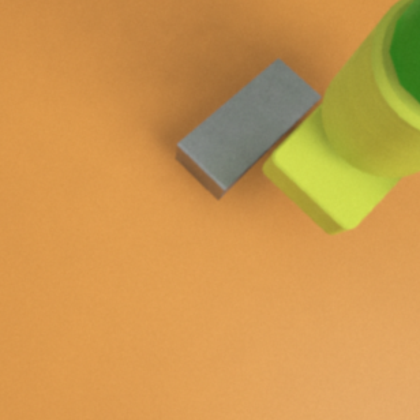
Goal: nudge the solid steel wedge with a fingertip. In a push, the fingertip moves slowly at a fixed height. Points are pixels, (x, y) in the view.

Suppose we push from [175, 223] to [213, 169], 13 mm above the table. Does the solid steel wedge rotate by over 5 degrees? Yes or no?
No
